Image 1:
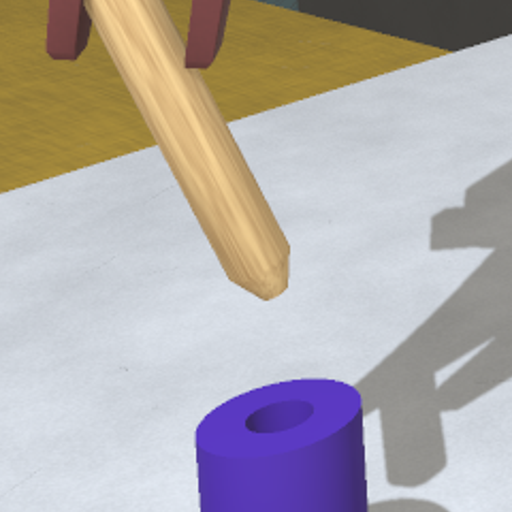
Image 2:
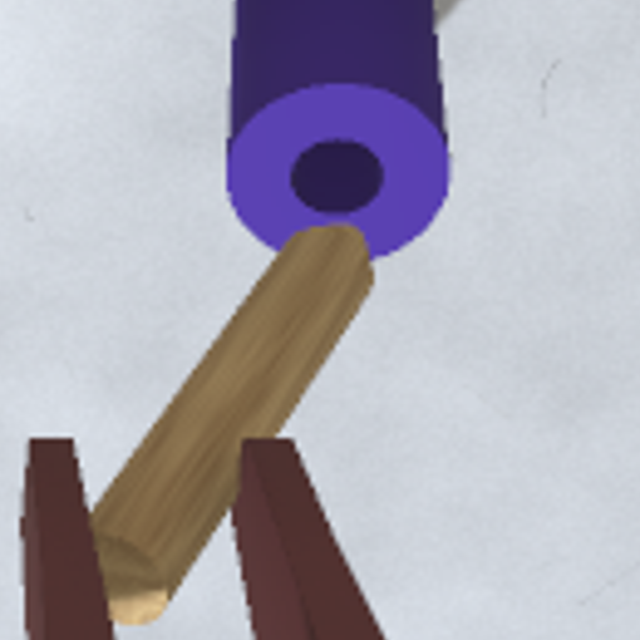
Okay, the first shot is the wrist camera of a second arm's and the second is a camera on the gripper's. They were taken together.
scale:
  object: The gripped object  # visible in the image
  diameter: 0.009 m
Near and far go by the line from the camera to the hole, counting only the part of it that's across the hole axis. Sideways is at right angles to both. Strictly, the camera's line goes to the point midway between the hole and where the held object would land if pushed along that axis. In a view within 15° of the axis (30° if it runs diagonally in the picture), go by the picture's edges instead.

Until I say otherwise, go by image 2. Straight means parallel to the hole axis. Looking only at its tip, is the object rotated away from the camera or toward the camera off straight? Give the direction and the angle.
Away from the camera, 4°
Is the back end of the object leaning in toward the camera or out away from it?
toward
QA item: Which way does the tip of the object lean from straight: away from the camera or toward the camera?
The tip leans 4° away from the camera.
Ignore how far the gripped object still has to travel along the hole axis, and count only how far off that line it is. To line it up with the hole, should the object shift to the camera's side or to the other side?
the other side
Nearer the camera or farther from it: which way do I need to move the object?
Farther from it.
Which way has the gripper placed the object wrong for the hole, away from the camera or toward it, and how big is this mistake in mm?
Toward the camera, 4.2 mm.
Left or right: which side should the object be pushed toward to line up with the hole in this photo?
left
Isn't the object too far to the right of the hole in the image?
Yes
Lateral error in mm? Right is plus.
0.8 mm
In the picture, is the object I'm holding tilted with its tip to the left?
No
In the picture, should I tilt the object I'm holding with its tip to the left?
Yes
